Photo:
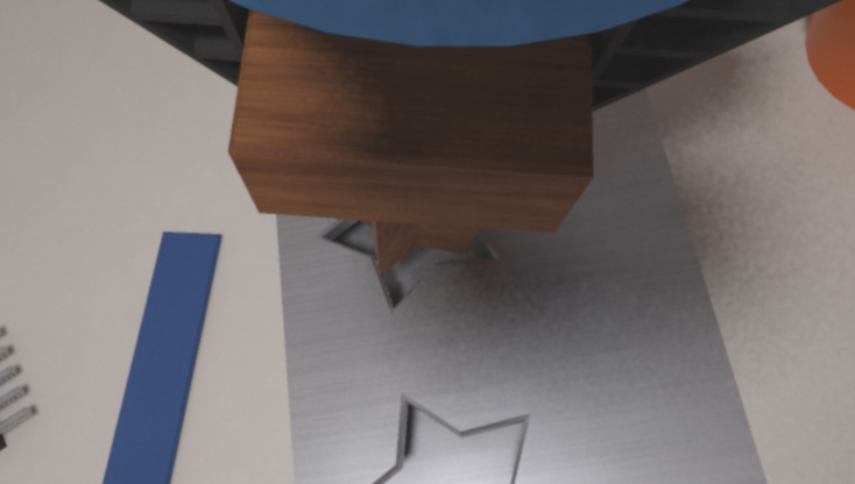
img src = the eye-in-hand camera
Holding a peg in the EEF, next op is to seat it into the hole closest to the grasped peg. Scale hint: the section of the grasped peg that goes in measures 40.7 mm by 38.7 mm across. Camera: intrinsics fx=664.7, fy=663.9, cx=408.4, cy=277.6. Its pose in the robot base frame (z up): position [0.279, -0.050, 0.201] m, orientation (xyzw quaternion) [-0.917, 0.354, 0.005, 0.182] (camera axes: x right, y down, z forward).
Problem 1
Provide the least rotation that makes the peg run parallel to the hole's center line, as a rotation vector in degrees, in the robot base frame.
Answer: [-9, -5, 0]

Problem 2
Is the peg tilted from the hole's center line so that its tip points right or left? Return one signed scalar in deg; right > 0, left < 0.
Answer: -8

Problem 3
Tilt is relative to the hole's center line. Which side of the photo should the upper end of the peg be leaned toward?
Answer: The left.

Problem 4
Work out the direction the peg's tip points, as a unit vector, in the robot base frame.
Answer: [-0.08, 0.15, -0.98]

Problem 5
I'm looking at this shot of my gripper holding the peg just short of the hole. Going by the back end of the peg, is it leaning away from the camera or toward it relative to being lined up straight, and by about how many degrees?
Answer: Toward the camera, 6°

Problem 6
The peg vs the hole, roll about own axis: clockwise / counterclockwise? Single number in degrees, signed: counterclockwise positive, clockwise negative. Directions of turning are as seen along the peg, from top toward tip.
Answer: -11

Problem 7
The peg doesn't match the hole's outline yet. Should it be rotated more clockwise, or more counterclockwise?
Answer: It should be rotated more counterclockwise.

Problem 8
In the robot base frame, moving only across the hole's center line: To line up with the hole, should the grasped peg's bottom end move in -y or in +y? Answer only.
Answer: -y

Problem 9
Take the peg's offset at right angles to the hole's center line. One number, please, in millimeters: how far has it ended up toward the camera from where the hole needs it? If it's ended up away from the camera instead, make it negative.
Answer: -1.8 mm

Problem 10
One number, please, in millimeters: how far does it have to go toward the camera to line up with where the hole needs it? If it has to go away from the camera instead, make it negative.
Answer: +1.8 mm
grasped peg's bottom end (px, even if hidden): [408, 209]
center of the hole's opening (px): [410, 219]
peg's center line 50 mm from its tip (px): [414, 120]
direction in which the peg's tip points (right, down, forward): [-0.03, 0.28, 0.96]
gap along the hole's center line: 3.3 mm
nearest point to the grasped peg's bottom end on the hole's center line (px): [408, 215]
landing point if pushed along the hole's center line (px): [409, 214]
